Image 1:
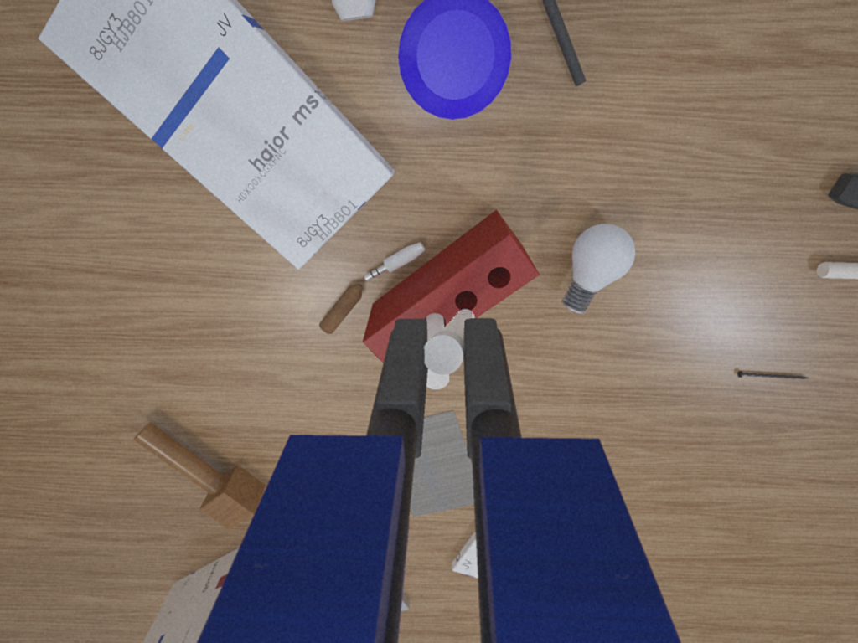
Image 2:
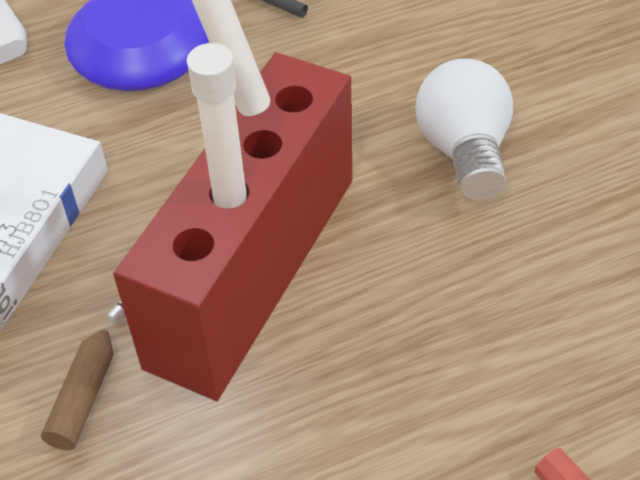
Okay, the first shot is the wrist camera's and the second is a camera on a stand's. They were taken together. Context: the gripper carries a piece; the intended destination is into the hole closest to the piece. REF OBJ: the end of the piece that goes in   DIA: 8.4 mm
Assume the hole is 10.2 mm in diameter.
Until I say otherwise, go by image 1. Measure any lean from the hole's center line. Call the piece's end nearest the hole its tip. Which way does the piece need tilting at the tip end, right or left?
Left
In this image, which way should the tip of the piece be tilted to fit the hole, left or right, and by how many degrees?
Left, 5 degrees
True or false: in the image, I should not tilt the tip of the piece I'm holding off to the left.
False
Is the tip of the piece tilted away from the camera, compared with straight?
Yes
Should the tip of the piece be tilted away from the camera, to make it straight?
No
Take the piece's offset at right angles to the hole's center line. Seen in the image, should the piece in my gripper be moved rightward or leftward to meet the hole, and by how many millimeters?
Rightward, 1.6 mm
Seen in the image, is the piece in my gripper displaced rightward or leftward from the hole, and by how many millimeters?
Leftward, 1.6 mm
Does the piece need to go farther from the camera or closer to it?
Closer to the camera, by 1.0 mm.
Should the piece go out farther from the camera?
No
